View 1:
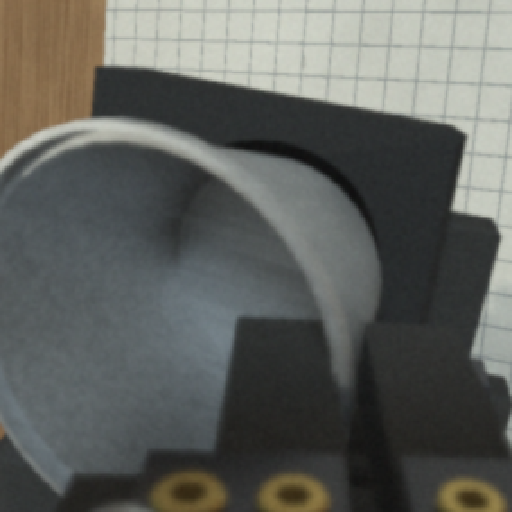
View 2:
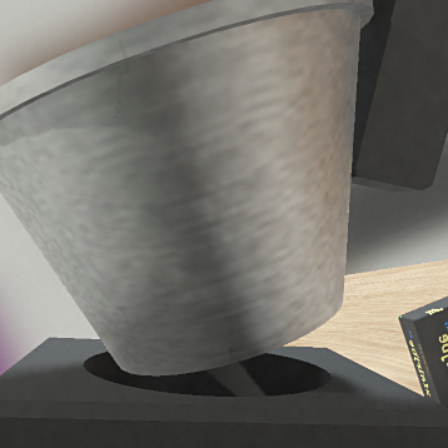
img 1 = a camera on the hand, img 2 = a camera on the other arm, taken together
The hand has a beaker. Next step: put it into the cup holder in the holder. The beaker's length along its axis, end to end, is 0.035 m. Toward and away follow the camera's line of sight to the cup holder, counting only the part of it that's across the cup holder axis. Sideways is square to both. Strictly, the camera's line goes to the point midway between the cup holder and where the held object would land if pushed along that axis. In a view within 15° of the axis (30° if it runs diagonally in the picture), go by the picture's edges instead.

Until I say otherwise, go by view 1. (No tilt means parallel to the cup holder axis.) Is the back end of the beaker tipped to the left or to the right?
left
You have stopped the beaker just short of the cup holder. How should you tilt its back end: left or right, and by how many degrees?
Right, 16.9°
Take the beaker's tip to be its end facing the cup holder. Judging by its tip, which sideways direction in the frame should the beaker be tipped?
Left
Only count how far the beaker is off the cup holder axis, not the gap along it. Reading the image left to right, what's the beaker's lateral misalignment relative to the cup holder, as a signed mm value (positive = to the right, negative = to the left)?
+2.5 mm
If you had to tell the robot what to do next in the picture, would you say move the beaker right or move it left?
I'd say move it left.
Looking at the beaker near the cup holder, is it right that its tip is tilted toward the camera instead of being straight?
Yes
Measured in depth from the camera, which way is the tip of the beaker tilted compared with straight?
Toward the camera
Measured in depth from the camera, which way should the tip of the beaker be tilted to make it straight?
Away from the camera
